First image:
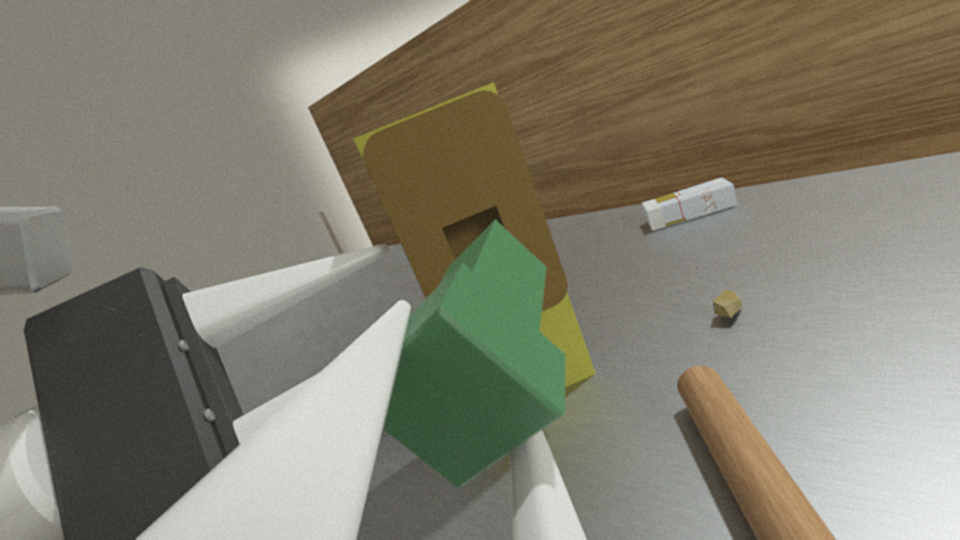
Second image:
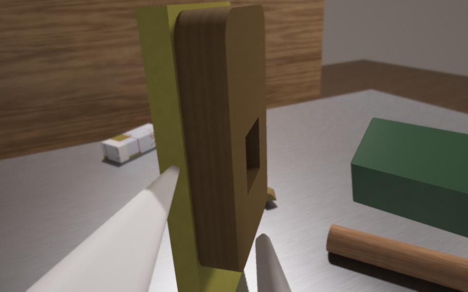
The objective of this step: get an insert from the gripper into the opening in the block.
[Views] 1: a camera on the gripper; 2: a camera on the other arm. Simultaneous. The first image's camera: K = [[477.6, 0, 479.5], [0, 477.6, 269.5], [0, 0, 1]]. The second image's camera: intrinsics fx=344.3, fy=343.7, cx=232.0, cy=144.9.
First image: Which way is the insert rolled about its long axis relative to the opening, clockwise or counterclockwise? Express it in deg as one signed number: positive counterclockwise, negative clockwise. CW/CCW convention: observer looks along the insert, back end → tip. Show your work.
Across its tip, its midline runs from (473, 243) to (521, 287)
Matched to the opening, that would run from (485, 236) to (508, 293)
So it's rolled about 27° counterclockwise
Answer: +27
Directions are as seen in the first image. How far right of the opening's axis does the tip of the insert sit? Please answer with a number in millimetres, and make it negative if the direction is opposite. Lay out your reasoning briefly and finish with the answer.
Tip at (497, 265), opening at (479, 243)
Gap along the axis ≈ 46.8 mm
Pushed straight in, it lands at (479, 241)
Its miss has a component of 0.6 px left
Scale that way ≈ 2.1 px/mm
Offset = 0.6 / 2.1 = 0.3 mm
Answer: -0.3
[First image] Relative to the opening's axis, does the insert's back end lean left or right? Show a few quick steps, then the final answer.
Tip at (497, 265)
50 mm back along its center line: (473, 335)
If it were straight, that would be at (531, 308)
The difference has a component of 54.7 px left
At about 3.51 px/mm, that's 54.7 / 3.51 = 15.6 mm
Its back end leans asin(15.6 / 50) = 18° that way, so its tip points right
Answer: Left
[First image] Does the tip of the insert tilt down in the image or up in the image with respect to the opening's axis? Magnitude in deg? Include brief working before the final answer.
Tip at (497, 265)
50 mm back along its center line: (473, 335)
If it were straight, that would be at (531, 308)
The difference has a component of 28.3 px down in the image
At about 3.35 px/mm, that's 28.3 / 3.35 = 8.4 mm
Its back end leans asin(8.4 / 50) = 10° that way, so its tip points up in the image
Answer: Up, 10 degrees
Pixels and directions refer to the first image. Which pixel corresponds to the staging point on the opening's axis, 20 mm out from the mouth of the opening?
(486, 252)
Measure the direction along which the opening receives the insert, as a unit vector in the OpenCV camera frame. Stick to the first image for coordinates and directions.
[-0.15, -0.25, 0.96]
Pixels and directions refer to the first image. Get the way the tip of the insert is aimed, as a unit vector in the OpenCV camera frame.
[0.17, -0.41, 0.90]
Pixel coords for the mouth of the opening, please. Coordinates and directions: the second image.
(253, 154)
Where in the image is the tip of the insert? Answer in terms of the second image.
(362, 159)
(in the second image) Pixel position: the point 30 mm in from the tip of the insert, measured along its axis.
(443, 180)
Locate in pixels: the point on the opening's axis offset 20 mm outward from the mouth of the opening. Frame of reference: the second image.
(297, 157)
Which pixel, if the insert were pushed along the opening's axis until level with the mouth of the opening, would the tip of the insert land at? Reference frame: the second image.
(253, 152)
